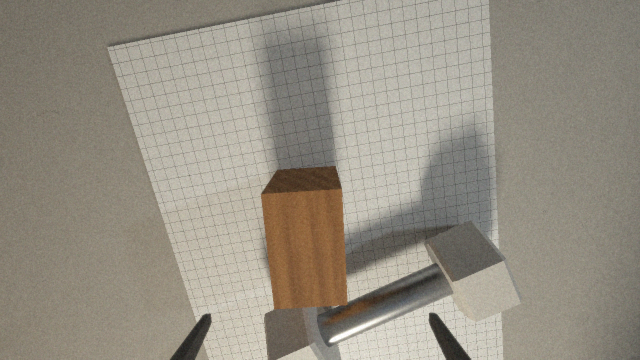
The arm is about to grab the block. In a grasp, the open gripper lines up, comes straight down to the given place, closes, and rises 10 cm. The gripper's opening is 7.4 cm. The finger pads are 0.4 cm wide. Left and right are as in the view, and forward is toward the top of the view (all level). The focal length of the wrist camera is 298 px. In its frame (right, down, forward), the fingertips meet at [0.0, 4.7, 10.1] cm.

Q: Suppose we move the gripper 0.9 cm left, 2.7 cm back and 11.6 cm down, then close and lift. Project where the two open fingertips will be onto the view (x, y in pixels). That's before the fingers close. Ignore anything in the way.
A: [257, 240] and [357, 240]

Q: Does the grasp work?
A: Yes.

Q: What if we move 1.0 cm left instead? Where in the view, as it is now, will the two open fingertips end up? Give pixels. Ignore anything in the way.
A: [180, 318] and [398, 317]
